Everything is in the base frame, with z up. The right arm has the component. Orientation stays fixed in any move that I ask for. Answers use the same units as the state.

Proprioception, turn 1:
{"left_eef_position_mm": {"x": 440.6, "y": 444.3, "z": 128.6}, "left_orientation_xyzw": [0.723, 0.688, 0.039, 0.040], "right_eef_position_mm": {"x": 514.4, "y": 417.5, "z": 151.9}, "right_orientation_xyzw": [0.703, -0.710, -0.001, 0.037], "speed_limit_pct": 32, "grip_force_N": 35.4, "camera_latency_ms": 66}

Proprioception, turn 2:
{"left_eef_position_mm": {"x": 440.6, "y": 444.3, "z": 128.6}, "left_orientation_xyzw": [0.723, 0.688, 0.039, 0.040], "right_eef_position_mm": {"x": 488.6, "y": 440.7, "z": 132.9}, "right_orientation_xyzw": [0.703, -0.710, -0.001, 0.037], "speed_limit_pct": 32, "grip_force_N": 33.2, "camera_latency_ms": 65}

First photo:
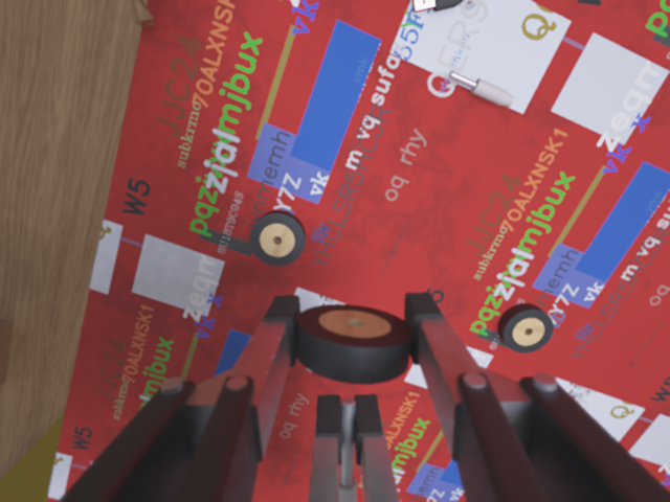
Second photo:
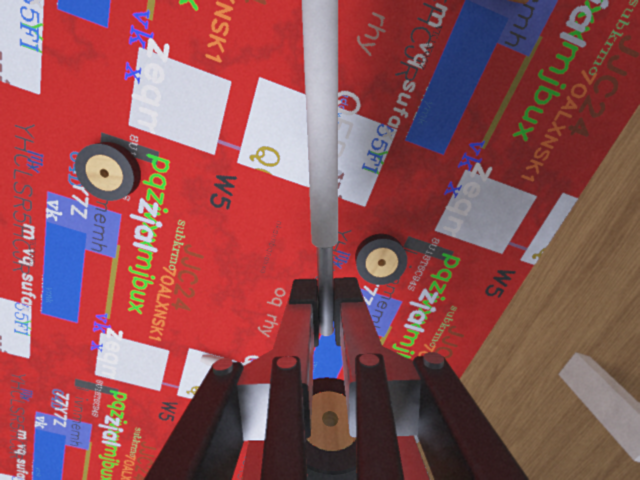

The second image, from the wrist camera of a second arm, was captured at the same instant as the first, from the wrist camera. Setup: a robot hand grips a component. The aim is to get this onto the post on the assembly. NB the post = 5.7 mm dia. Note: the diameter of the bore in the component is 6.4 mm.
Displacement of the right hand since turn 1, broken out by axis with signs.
{"x": -25.8, "y": 23.2, "z": -19.0}
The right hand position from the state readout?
{"x": 488.6, "y": 440.7, "z": 132.9}
